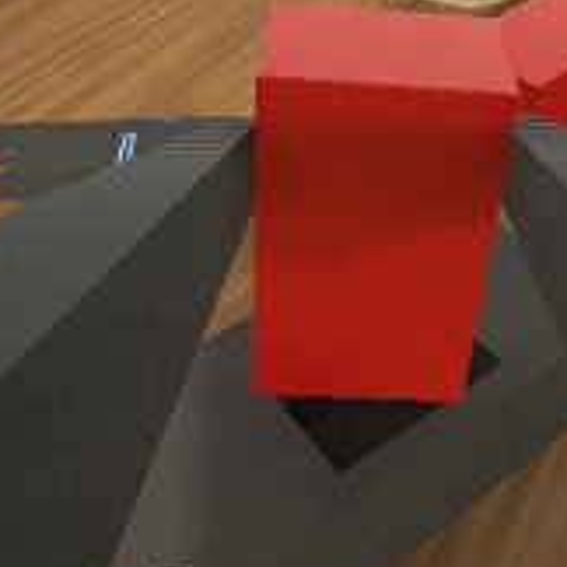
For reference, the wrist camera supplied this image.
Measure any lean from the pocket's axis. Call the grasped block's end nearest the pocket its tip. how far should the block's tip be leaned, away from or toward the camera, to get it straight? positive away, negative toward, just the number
+3°

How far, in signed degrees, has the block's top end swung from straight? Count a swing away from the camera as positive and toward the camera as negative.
+3°

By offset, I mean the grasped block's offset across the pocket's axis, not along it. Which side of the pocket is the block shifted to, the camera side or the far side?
The camera side, 3.5 mm.

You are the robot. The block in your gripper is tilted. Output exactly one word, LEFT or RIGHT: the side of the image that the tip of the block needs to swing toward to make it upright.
RIGHT

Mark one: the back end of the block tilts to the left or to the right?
right

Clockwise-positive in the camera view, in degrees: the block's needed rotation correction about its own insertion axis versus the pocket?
-37°

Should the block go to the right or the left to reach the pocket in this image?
The right
